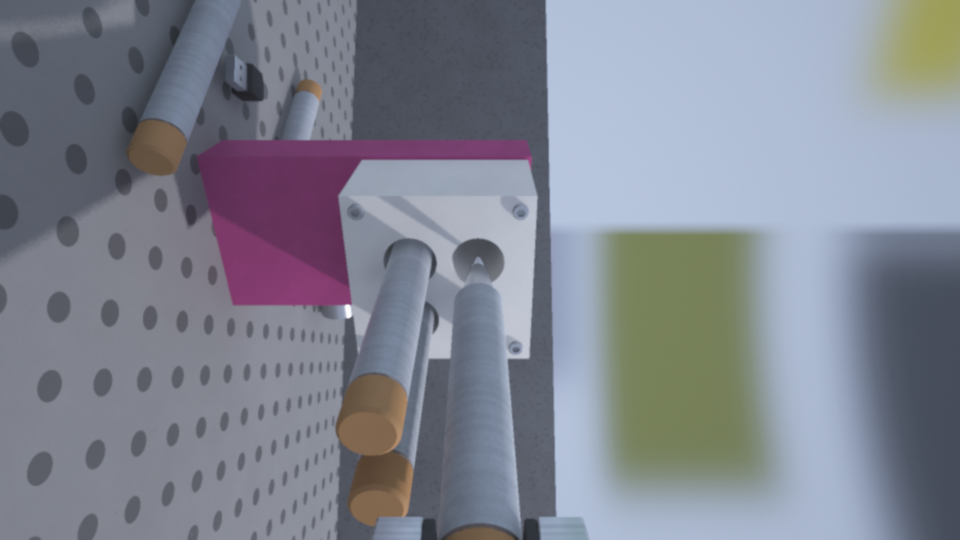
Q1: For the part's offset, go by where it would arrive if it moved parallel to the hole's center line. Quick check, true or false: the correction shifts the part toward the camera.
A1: False
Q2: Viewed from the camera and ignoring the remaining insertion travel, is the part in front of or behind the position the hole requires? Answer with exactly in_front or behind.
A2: in_front
